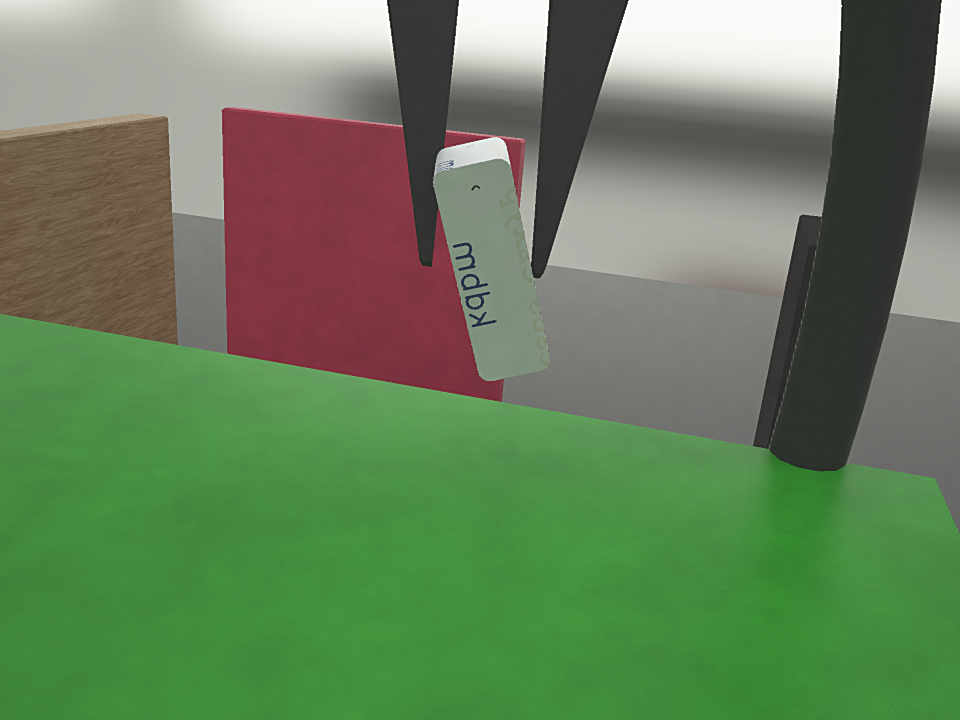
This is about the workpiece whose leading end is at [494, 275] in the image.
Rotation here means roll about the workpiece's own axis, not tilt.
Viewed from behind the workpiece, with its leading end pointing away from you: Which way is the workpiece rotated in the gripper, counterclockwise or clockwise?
Clockwise
